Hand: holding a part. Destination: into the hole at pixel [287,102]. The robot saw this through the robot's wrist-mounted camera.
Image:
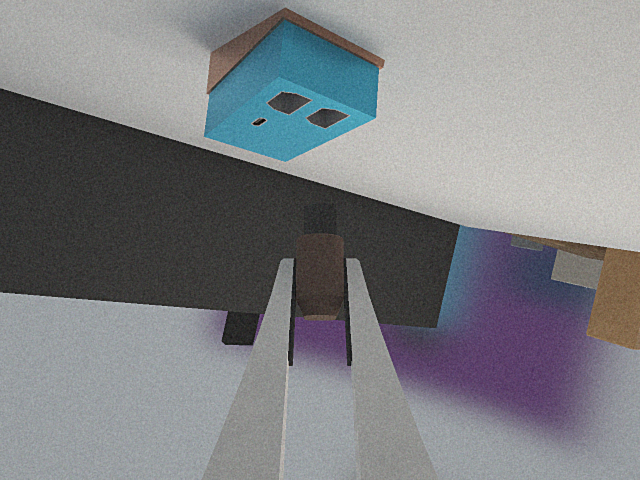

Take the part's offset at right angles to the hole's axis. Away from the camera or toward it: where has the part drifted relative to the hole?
Toward it
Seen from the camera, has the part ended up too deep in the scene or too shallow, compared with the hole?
Too shallow
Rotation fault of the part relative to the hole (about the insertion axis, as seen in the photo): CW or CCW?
CCW
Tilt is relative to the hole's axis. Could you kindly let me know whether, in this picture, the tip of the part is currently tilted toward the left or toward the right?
The tip is tilted toward the left.
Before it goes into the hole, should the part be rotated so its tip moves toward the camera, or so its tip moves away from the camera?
It should be rotated so its tip moves toward the camera.
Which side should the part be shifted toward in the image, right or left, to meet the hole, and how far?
Left, 16.3 mm
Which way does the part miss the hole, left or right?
right
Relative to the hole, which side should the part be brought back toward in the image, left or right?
Left
